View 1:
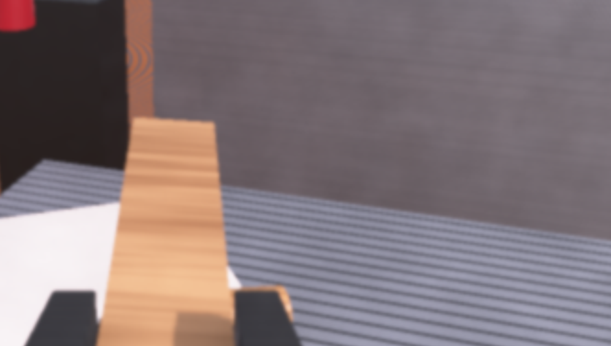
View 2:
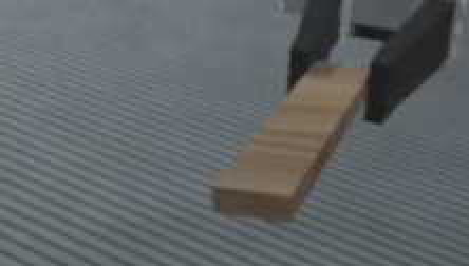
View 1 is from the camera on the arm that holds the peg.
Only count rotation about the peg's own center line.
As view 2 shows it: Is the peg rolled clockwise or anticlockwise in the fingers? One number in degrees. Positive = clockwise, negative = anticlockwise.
-4.1
